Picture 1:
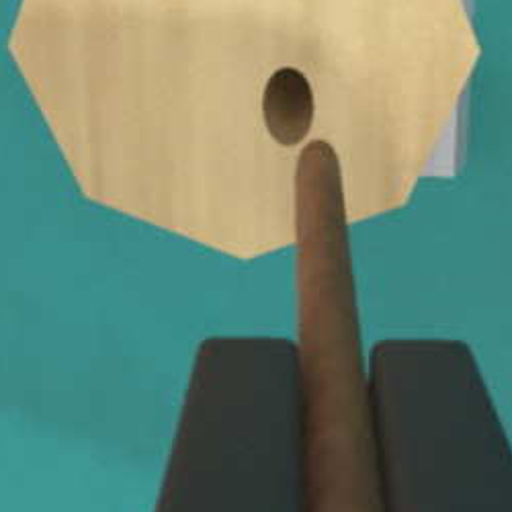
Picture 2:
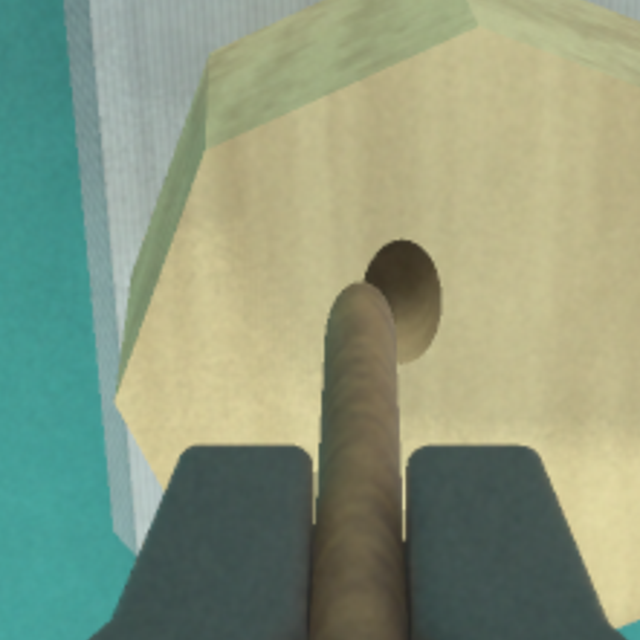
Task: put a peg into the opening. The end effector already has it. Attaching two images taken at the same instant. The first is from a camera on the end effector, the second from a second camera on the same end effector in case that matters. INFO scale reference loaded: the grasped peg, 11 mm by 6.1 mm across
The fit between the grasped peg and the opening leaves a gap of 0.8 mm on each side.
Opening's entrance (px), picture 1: [288, 107]
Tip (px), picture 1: [317, 177]
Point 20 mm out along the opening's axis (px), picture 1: [278, 169]
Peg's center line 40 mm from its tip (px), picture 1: [334, 416]
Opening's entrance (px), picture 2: [401, 302]
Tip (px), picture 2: [360, 343]
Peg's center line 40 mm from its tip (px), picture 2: [359, 564]
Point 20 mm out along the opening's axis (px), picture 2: [420, 394]
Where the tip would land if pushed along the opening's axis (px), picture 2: [350, 274]
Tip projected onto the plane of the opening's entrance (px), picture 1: [320, 127]
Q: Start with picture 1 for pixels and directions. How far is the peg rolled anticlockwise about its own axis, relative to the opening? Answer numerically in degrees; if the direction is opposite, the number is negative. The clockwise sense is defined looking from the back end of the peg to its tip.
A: -1
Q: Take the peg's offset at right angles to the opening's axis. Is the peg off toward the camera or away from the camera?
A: away from the camera
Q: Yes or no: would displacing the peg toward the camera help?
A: Yes
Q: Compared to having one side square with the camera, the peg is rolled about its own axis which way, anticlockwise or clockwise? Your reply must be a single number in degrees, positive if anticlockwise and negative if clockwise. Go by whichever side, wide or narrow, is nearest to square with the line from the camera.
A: -5
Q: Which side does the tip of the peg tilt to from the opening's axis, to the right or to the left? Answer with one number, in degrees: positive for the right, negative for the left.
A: -4
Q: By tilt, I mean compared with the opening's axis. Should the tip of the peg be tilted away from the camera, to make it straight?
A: Yes
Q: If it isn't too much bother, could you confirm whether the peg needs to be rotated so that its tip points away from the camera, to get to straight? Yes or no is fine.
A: Yes
